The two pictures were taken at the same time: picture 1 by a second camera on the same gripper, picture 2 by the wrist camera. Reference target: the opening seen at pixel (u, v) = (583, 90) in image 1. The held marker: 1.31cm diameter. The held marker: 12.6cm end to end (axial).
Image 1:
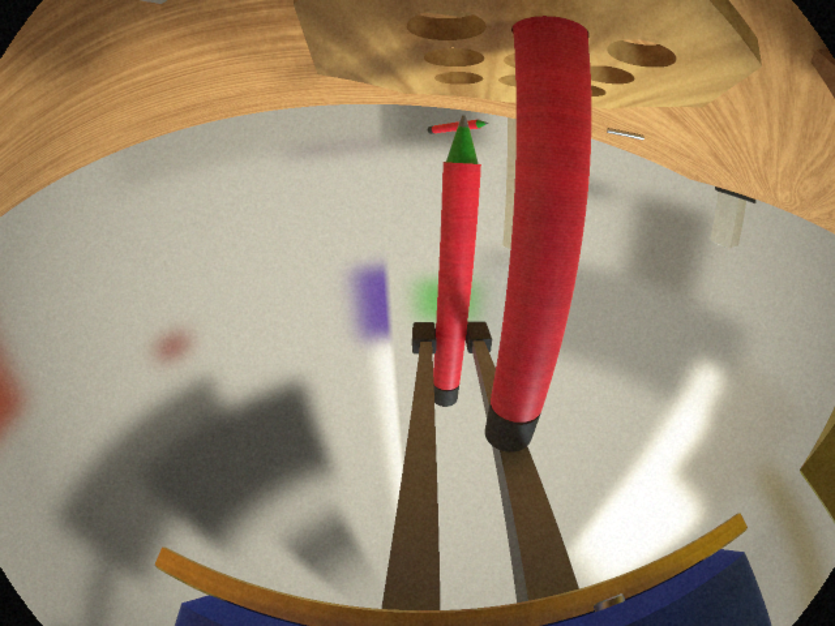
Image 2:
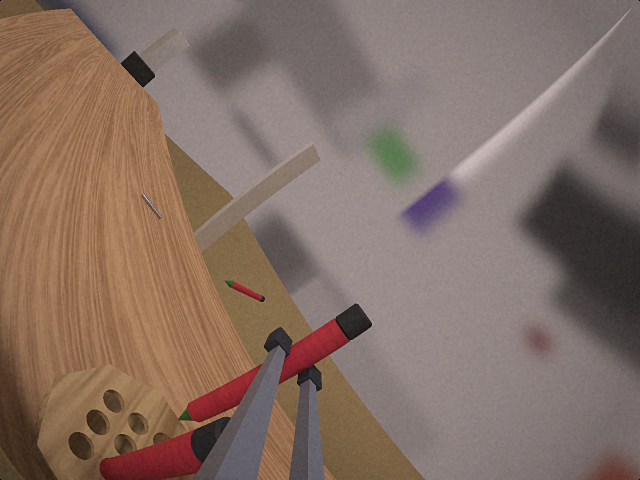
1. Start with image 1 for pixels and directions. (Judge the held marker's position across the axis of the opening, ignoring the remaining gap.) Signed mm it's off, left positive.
37.6 mm

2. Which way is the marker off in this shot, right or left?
It's off to the left.

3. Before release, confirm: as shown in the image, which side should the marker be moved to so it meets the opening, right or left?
Right

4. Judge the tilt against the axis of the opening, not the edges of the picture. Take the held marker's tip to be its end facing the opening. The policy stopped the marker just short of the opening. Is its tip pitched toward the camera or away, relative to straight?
Its tip is pitched toward the camera.

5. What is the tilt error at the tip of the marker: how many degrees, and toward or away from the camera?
2° toward the camera

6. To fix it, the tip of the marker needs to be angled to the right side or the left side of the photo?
It needs to be angled to the left side.

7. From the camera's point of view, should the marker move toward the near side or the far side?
Toward the near side.

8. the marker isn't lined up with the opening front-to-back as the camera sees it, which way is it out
back, away from the camera
